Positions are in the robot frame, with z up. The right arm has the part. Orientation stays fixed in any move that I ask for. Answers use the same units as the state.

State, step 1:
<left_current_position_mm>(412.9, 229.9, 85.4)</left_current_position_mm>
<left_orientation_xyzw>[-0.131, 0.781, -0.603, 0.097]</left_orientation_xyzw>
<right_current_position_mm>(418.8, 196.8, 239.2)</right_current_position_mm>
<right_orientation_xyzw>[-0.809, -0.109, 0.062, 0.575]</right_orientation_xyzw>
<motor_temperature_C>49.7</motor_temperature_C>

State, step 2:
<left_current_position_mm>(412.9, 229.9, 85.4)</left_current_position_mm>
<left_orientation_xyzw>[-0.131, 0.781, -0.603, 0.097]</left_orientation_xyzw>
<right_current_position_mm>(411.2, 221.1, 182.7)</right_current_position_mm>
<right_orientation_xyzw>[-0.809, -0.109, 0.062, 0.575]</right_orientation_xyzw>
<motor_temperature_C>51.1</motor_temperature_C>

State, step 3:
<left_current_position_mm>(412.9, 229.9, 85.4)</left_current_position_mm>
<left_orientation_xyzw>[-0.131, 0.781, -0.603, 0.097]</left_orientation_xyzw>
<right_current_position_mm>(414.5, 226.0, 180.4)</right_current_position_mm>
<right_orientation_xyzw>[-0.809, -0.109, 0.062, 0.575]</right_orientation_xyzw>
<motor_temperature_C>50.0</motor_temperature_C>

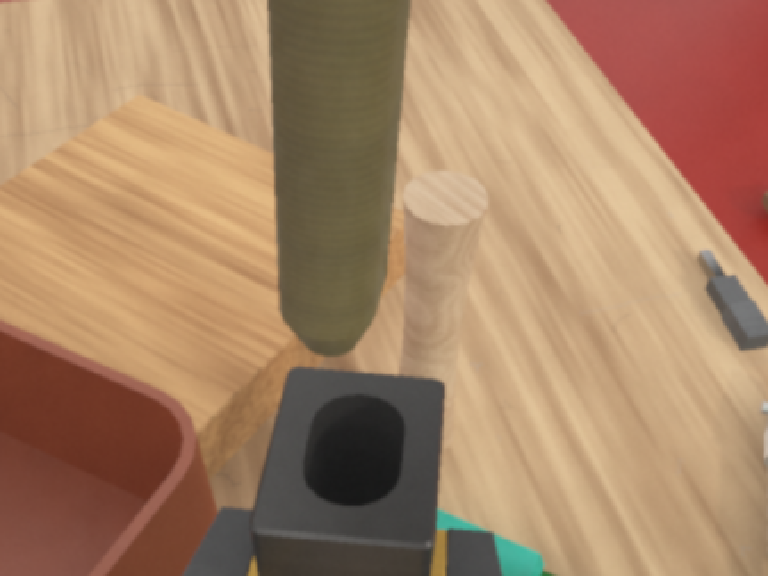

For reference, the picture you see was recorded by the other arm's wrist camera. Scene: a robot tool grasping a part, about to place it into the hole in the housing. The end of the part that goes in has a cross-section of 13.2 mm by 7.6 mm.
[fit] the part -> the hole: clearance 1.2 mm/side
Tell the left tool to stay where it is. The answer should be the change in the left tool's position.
(0.0, 0.0, 0.0)
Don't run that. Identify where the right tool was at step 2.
(411.2, 221.1, 182.7)
